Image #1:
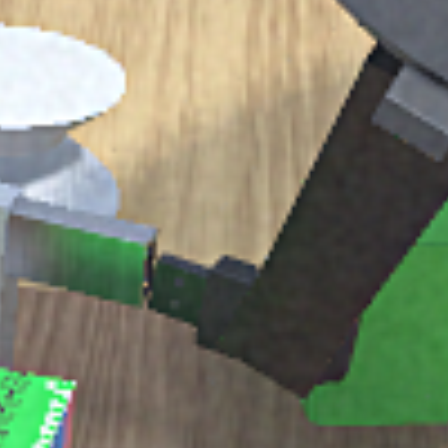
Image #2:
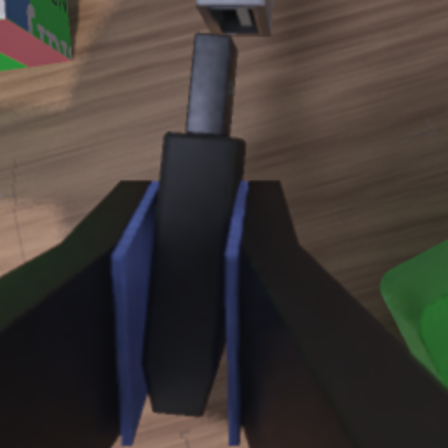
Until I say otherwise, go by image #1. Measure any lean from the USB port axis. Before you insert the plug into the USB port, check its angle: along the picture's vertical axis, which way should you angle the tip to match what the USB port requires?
Down
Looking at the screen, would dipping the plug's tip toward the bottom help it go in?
Yes
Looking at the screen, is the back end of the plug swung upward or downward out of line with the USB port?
downward
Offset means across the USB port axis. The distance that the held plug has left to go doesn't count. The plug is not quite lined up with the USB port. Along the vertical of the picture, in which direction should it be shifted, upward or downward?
Upward
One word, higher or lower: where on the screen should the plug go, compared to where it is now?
higher
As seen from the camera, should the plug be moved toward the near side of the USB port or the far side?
far
